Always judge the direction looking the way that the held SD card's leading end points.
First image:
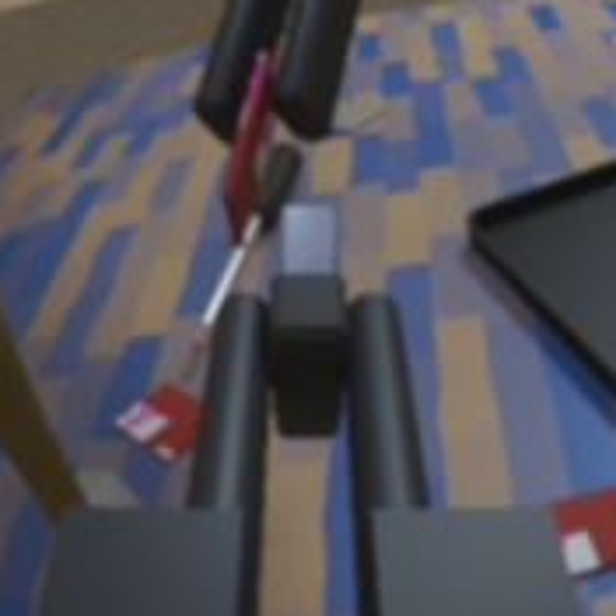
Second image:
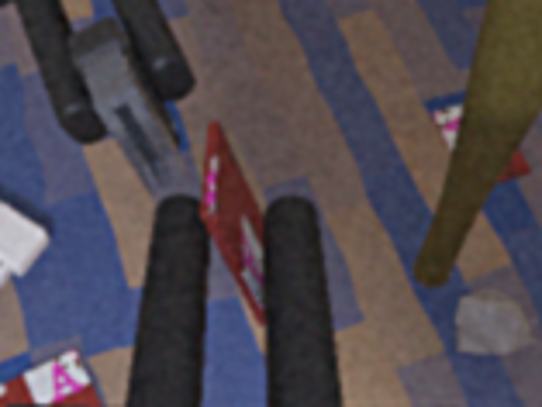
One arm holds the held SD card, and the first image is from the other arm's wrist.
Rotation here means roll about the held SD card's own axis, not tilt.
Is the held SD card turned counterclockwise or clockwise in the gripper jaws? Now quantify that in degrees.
Counterclockwise, 23°
